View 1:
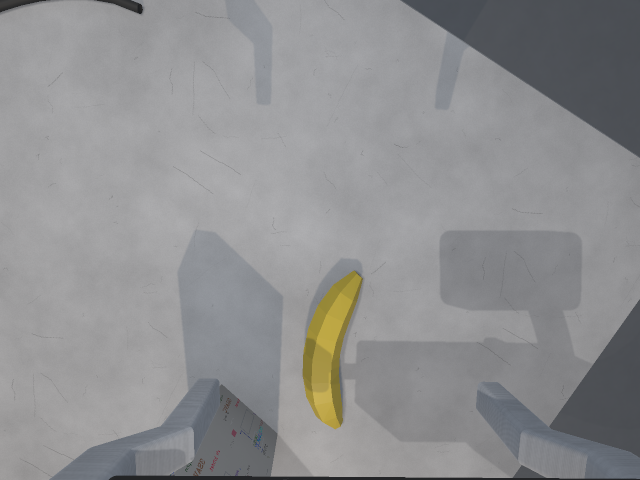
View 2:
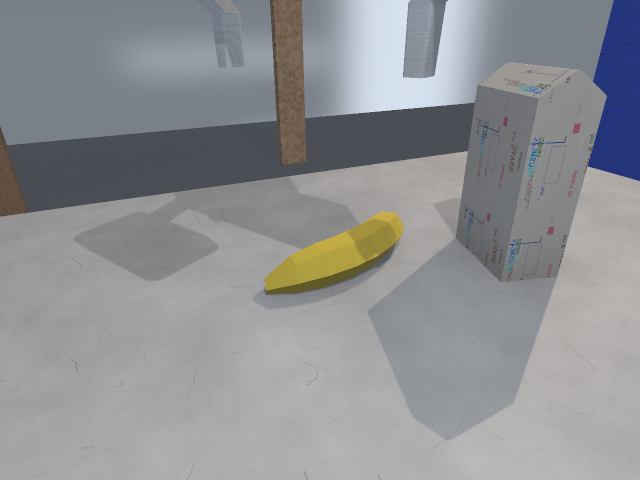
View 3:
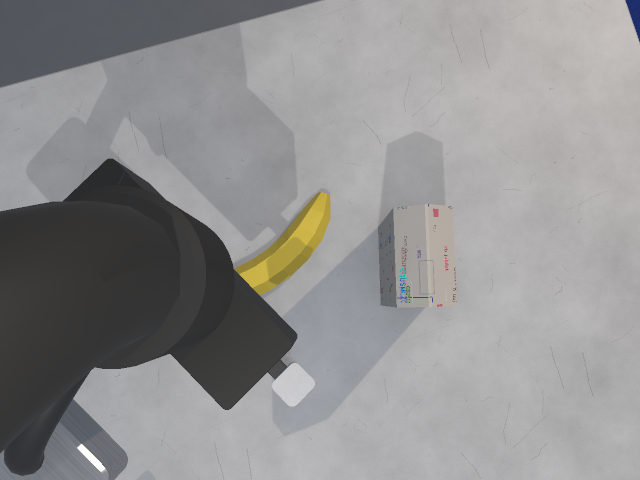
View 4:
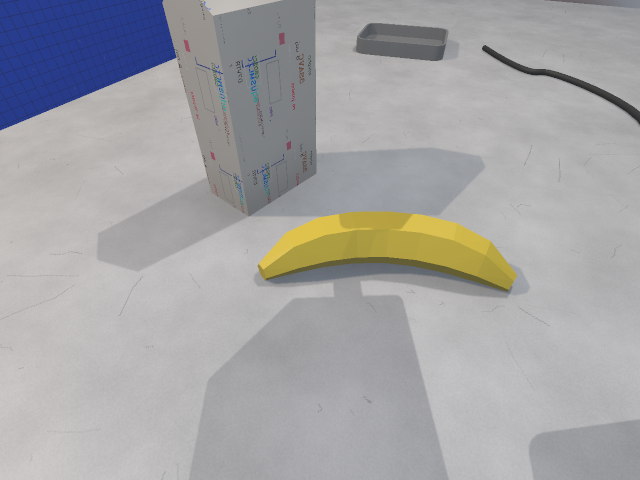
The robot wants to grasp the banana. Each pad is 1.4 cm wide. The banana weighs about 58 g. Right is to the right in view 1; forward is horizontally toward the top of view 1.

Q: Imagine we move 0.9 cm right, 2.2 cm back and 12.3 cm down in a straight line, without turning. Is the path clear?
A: Yes.
